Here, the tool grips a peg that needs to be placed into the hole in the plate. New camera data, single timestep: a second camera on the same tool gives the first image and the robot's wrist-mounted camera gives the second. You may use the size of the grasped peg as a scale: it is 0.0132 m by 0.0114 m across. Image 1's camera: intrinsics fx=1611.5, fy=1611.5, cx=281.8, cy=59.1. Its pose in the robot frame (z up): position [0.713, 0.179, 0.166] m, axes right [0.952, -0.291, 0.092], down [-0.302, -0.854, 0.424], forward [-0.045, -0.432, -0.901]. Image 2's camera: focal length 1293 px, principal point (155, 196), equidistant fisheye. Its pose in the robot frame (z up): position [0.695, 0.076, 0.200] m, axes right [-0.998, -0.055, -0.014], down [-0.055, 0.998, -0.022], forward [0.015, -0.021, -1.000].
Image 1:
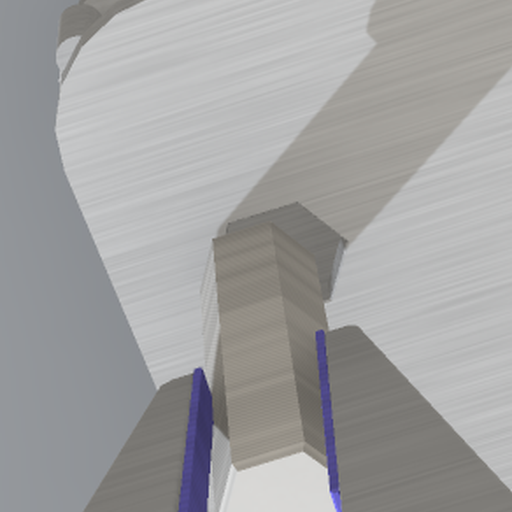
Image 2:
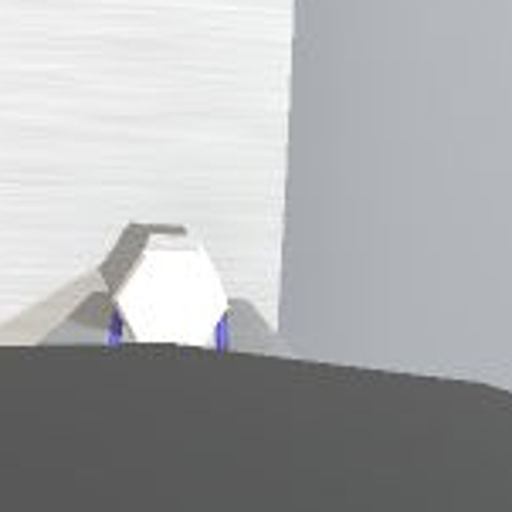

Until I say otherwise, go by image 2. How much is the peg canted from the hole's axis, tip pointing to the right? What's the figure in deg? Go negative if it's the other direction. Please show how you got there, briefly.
Tip at (172, 274)
30 mm back along its center line: (170, 294)
If it were straight, that would be at (171, 284)
The difference has a component of 1.1 px to the left
At about 8.34 px/mm, that's 1.1 / 8.34 = 0.1 mm
Its rear end leans asin(0.1 / 30) = 0° that way
Answer: 0
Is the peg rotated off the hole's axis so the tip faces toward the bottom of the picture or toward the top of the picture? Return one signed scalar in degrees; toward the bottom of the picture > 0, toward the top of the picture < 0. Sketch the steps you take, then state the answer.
Tip at (172, 274)
30 mm back along its center line: (170, 294)
If it were straight, that would be at (171, 284)
The difference has a component of 10.1 px toward the bottom of the picture
At about 8.32 px/mm, that's 10.1 / 8.32 = 1.2 mm
Its rear end leans asin(1.2 / 30) = 2° that way, so its tip points toward the top of the picture
Answer: -2
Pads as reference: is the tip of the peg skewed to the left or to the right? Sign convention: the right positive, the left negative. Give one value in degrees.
0
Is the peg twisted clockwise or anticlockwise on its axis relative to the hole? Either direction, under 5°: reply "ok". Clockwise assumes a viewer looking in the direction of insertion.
ok
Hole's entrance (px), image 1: (281, 262)
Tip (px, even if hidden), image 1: (256, 270)
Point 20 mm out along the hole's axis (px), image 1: (299, 371)
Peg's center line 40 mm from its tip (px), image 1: (287, 502)
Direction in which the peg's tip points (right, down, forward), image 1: [-0.08, -0.39, 0.92]
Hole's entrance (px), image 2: (152, 271)
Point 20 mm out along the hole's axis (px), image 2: (150, 277)
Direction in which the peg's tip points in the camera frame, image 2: [0.02, -0.02, 1.00]
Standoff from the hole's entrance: 0.4 mm
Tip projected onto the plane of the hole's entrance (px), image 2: (172, 274)
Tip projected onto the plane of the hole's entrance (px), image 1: (256, 268)
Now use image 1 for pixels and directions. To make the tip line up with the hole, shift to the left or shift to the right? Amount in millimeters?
Right, 2.8 mm
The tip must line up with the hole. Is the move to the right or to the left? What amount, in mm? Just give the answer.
Right, 2.8 mm
